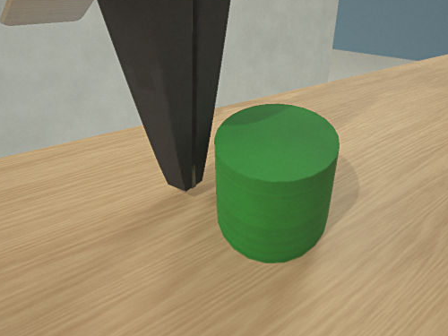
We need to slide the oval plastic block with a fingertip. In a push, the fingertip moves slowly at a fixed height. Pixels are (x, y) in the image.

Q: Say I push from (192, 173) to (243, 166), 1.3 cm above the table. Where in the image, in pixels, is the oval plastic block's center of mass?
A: (274, 168)

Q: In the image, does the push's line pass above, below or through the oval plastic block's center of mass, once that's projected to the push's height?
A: Above it

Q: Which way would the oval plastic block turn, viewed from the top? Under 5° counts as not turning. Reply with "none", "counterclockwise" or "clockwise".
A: clockwise
